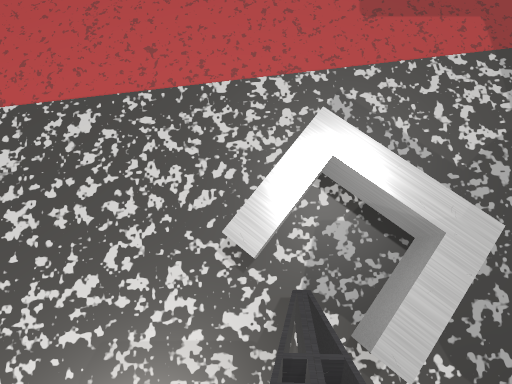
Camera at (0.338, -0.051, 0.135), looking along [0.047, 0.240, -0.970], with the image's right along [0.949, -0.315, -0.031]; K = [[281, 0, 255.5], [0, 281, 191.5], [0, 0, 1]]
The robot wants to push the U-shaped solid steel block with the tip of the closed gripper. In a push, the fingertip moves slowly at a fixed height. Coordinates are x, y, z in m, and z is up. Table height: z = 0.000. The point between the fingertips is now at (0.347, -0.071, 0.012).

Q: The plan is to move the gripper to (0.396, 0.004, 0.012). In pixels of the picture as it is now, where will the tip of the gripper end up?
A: (341, 111)

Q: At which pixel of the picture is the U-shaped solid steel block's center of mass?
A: (362, 218)

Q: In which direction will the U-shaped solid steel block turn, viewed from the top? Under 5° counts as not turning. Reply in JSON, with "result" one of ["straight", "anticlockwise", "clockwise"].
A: {"result": "clockwise"}
